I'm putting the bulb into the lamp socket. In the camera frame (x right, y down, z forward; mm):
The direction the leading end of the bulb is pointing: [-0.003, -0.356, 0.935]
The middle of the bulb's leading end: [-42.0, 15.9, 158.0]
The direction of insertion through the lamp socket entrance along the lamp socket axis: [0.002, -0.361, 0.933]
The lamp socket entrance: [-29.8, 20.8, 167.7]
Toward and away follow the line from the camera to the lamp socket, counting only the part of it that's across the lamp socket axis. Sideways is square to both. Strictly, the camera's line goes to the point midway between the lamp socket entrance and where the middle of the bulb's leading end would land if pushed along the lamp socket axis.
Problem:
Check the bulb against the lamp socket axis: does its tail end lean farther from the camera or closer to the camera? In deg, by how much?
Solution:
0.4° closer
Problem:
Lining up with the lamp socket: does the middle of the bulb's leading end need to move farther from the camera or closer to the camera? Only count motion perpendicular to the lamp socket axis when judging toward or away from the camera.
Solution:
farther
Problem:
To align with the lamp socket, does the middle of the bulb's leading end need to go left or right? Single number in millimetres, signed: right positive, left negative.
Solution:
14
